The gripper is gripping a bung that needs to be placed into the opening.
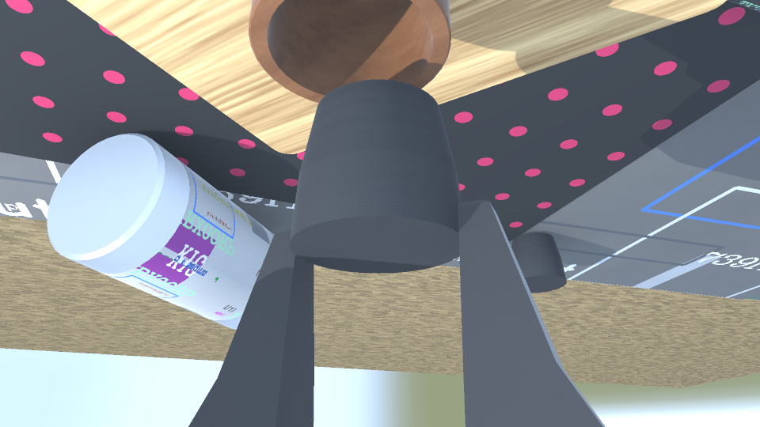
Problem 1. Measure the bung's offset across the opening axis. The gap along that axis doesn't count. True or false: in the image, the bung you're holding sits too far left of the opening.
False
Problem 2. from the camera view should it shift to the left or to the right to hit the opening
to the left
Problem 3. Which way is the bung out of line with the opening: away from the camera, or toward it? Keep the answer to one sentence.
It is out of line away from the camera.
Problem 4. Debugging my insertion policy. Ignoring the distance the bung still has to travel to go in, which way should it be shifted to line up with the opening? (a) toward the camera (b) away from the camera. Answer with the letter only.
a
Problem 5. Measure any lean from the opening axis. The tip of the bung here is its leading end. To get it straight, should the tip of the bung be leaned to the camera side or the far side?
Lean it 4° to the far side.
